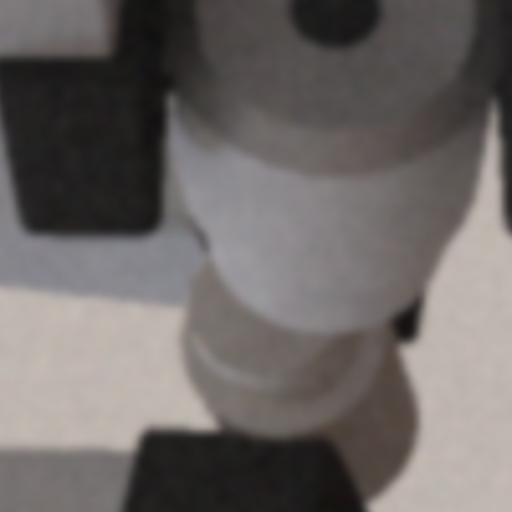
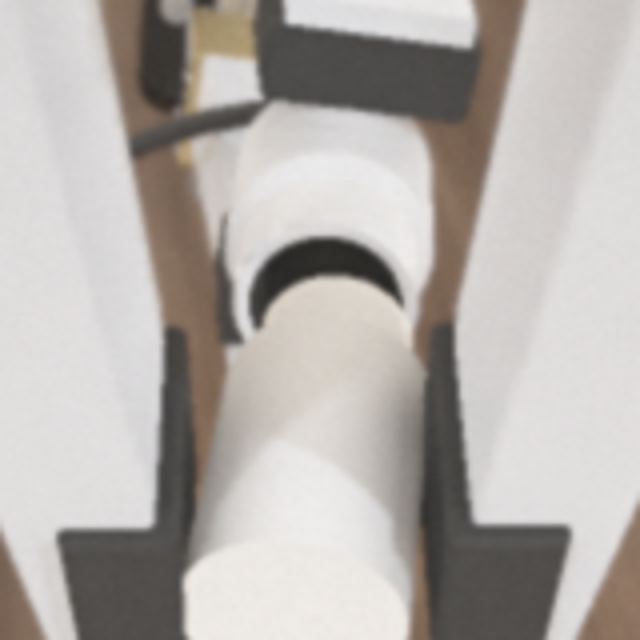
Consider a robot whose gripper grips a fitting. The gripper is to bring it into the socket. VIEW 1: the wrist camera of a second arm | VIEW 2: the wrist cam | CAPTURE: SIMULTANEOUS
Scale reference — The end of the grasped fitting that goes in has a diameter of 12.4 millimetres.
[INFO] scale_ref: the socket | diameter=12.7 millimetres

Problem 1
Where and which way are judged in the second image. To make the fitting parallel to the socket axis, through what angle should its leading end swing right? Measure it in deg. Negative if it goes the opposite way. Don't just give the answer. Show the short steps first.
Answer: Leading end at (338, 334)
30 mm back along its center line: (292, 613)
If it were straight, that would be at (327, 568)
The difference has a component of 32.9 px left
At about 14.55 px/mm, that's 32.9 / 14.55 = 2.3 mm
Its back end leans asin(2.3 / 30) = 4° that way, so its leading end points right
Answer: -4
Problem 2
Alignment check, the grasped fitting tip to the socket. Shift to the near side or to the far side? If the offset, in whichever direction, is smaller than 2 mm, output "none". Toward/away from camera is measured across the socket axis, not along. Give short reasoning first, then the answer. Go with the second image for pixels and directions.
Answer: The second image: leading end at (338, 334), socket at (325, 305)
The first image: leading end at (267, 299), socket at (327, 223)
Let g be the gap along the axis, d the offset away from the second image's camera, and s the offset to the right in the second image
s ≈ 1.2 mm
In the second image it looks 2.3 mm out along the axis: 0.51 g + 0.86 d - 0.01 s = 2.3
In the first image it looks -4.2 mm across the axis (right is positive): 0.99 d - 0.11 s = -4.2
Solving: g = 11.5 mm, d = -4.1 mm
Answer: Far side
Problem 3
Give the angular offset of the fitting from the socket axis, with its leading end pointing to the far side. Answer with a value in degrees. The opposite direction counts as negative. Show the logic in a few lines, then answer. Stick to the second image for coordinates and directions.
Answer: Leading end at (338, 334)
30 mm back along its center line: (292, 613)
If it were straight, that would be at (327, 568)
The difference has a component of 50.6 px to the far side
At about 10.97 px/mm, that's 50.6 / 10.97 = 4.6 mm
Its back end leans asin(4.6 / 30) = 9° that way, so its leading end points to the near side
Answer: -9
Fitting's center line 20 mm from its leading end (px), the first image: (308, 384)
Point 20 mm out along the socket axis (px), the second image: (317, 433)
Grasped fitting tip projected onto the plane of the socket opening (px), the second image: (341, 265)
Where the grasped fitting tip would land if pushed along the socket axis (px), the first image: (265, 231)
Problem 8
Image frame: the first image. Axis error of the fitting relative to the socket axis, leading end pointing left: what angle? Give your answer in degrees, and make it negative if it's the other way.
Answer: 9
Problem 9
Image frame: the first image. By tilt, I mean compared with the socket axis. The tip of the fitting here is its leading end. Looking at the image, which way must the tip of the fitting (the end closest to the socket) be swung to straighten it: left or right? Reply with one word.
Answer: right
